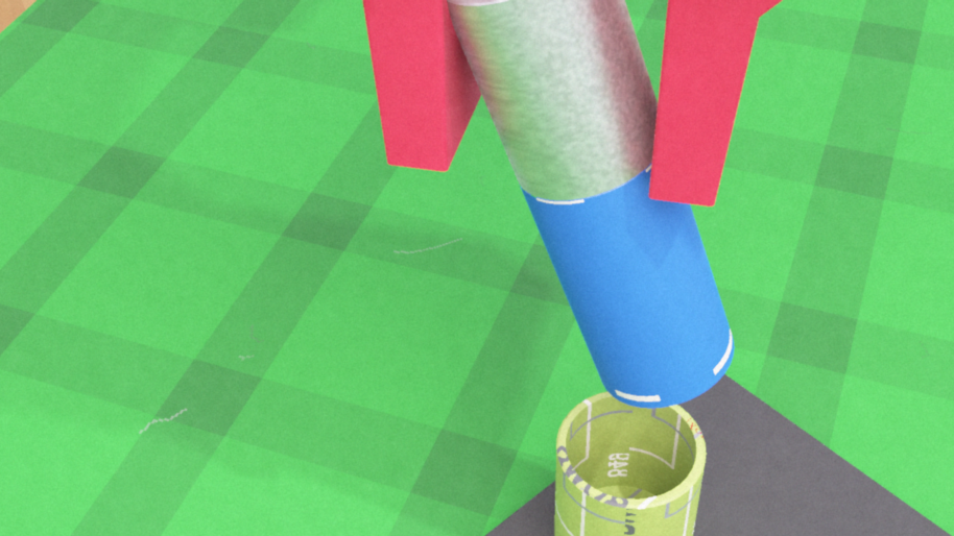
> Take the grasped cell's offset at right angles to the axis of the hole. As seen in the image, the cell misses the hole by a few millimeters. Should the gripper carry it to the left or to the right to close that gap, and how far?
To the left, 4.2 mm
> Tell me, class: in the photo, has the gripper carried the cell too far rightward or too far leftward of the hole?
It has carried it too far rightward.
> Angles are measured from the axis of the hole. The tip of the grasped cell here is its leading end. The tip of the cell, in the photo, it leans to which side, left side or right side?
right
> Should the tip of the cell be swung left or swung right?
It should be swung left.
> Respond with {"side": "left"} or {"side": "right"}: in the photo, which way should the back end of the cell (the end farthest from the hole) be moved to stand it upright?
{"side": "right"}
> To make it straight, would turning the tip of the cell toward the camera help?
No
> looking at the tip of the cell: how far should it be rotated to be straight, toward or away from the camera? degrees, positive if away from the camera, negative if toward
+3°
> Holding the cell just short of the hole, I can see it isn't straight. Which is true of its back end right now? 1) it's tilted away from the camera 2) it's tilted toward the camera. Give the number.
1
